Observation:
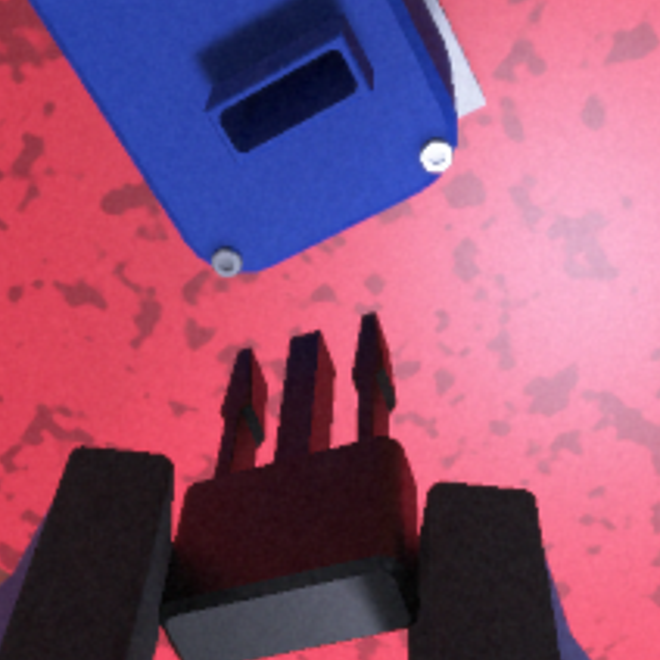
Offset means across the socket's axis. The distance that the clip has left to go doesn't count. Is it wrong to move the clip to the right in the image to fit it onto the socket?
Yes
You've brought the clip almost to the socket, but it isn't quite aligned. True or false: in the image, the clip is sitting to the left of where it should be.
False
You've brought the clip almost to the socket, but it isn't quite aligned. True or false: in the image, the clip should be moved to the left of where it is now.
True
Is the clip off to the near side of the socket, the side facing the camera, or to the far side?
far
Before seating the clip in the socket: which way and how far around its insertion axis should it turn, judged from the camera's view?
counterclockwise 10°
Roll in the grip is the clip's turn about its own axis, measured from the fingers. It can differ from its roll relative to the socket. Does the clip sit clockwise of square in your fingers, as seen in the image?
No
